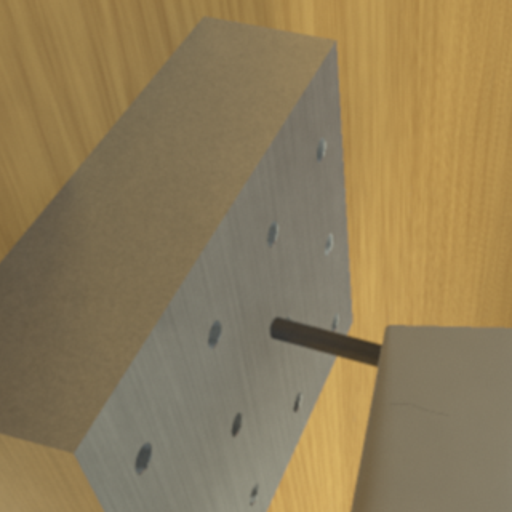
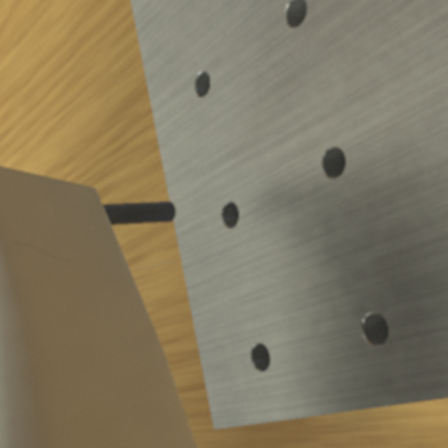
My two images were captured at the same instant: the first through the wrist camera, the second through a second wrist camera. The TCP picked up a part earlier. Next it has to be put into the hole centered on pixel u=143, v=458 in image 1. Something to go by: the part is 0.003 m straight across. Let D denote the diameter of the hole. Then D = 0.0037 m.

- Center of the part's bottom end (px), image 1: [273, 327]
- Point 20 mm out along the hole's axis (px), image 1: [301, 501]
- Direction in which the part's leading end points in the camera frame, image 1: [-0.95, -0.26, 0.17]
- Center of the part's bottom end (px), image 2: [171, 211]
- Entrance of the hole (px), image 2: [260, 357]
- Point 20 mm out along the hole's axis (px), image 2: [133, 369]
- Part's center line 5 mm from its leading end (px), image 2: [141, 213]
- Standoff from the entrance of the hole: 8 mm
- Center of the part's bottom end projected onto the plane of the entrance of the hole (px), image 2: [217, 210]
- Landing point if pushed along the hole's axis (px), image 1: [216, 313]
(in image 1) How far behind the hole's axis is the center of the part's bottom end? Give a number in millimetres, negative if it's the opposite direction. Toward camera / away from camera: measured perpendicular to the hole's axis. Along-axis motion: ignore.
10
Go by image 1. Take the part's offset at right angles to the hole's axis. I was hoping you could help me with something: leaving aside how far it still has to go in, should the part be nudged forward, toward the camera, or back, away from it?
forward
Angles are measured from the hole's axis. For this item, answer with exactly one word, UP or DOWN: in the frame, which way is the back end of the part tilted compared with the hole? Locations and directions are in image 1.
DOWN
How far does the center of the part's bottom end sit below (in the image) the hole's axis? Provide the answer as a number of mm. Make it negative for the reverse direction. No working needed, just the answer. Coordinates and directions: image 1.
-20
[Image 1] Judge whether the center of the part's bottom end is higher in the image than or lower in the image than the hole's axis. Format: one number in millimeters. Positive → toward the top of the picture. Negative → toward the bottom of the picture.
20
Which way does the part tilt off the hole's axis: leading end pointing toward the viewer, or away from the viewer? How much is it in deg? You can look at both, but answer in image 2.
0.9° away
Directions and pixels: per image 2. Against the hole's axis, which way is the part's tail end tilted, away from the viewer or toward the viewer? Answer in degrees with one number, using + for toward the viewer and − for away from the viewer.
0.9
